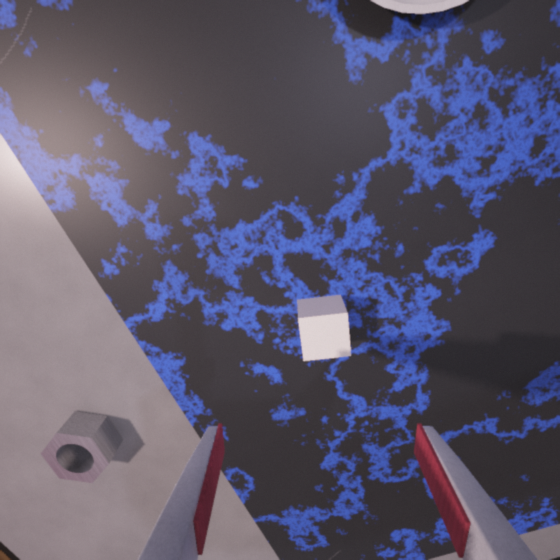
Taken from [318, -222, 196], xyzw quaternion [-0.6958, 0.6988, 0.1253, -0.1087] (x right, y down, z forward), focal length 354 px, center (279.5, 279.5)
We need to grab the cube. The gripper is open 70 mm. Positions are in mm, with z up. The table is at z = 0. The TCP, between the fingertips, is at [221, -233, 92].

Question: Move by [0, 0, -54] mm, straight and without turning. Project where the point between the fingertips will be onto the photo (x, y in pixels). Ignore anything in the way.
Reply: [310, 358]

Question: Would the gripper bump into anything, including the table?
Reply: No.
